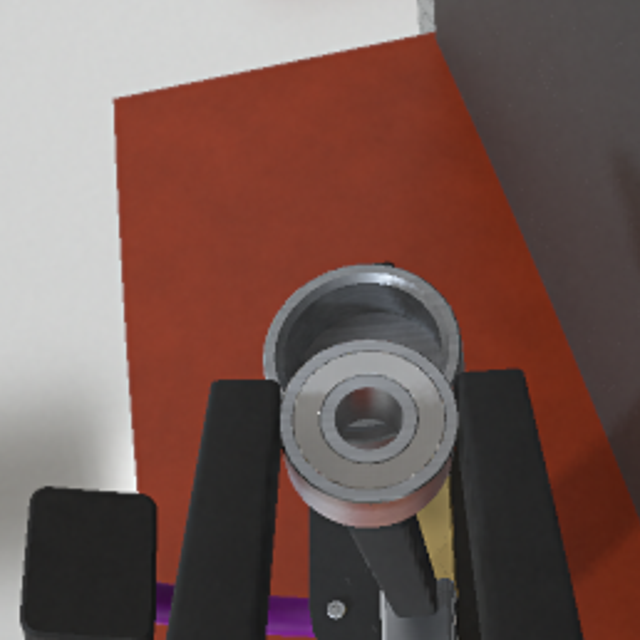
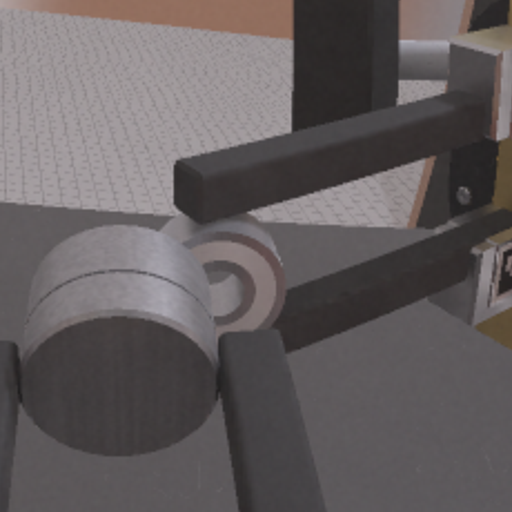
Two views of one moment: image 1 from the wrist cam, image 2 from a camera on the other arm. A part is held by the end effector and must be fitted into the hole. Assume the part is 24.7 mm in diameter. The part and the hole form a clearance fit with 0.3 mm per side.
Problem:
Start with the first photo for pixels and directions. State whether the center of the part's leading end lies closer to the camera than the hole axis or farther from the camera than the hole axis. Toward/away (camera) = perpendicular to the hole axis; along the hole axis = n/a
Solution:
closer
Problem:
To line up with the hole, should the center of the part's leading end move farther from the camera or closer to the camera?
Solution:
farther
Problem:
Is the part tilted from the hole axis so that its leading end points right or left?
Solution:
left
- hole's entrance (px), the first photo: (361, 349)
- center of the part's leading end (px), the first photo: (368, 448)
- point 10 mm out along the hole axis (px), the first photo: (351, 321)
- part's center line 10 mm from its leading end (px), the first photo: (368, 423)
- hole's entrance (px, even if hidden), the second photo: (120, 299)
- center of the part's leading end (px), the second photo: (217, 294)
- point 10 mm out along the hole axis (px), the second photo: (120, 266)
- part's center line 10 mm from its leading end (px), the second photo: (212, 268)
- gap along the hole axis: 1.7 mm
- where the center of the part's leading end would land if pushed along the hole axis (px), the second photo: (218, 299)
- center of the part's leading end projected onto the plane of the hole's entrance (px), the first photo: (370, 451)
